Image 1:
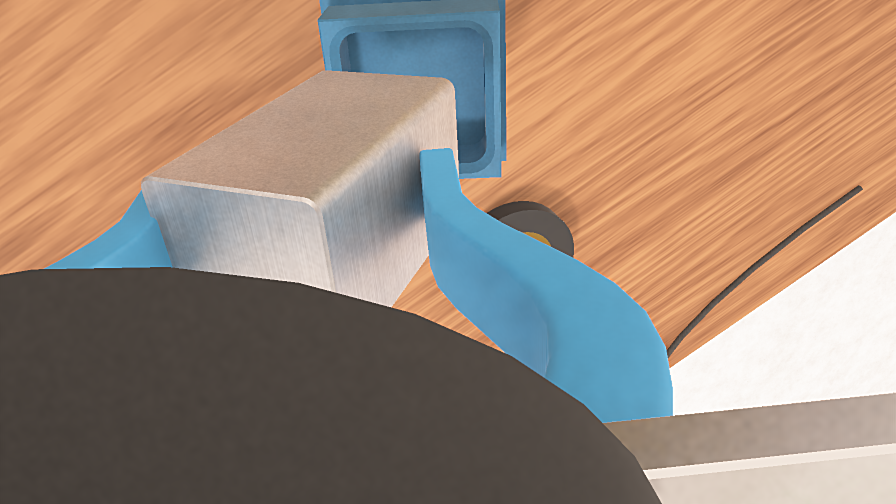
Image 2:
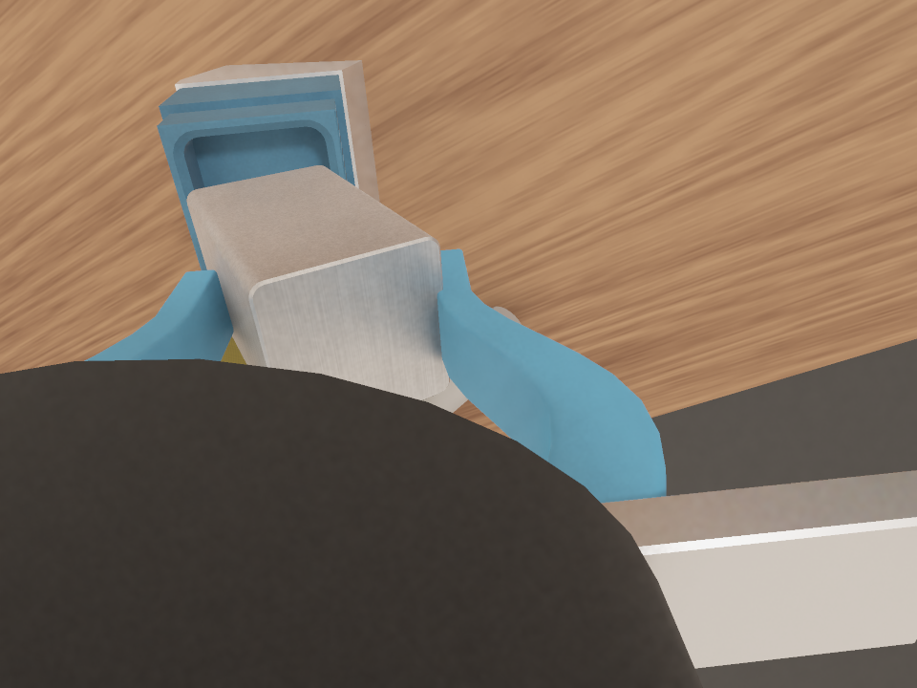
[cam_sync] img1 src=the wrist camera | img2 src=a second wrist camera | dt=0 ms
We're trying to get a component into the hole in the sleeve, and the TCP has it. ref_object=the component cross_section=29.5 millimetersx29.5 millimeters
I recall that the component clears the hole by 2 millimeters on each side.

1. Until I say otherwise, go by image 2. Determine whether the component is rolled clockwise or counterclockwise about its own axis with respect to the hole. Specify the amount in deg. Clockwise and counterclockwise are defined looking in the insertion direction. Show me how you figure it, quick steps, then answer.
Across its tip, its midline runs from (206, 260) to (336, 228)
Matched to the hole, that would run from (206, 260) to (336, 228)
So it's rolled about 0°
Final answer: 0 degrees

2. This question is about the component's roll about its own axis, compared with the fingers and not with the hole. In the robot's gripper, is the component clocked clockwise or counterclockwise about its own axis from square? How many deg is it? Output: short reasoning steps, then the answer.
Across its tip, its midline runs from (206, 260) to (336, 228)
Square in the fingers, that would run from (206, 260) to (336, 228)
So it's rolled about 0°
Final answer: 0 degrees

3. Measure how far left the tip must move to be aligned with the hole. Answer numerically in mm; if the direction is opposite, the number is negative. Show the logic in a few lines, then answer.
Tip at (274, 243), hole at (267, 202)
Gap along the axis ≈ 26.3 mm
Pushed straight in, it lands at (281, 204)
Its miss has a component of 14.2 px right
Scale that way ≈ 4.2 px/mm
Offset = 14.2 / 4.2 = 3.4 mm
Final answer: 3.4

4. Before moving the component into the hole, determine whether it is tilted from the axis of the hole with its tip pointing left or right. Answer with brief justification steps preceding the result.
Tip at (274, 243)
50 mm back along its center line: (363, 345)
If it were straight, that would be at (252, 371)
The difference has a component of 103.3 px right
At about 6.75 px/mm, that's 103.3 / 6.75 = 15.3 mm
Its tail end leans asin(15.3 / 50) = 18° that way, so its tip points left
Final answer: Left

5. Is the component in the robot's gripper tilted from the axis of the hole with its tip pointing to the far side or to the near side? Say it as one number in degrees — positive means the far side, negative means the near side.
8
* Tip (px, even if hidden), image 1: (390, 144)
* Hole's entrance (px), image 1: (415, 104)
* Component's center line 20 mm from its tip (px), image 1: (344, 187)
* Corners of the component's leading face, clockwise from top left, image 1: (318, 71), (452, 79), (459, 214), (338, 198)
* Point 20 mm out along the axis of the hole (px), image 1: (409, 136)
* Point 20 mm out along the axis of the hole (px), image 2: (260, 231)
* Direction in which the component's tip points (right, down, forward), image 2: [-0.50, -0.44, 0.74]
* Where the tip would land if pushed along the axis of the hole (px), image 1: (401, 100)
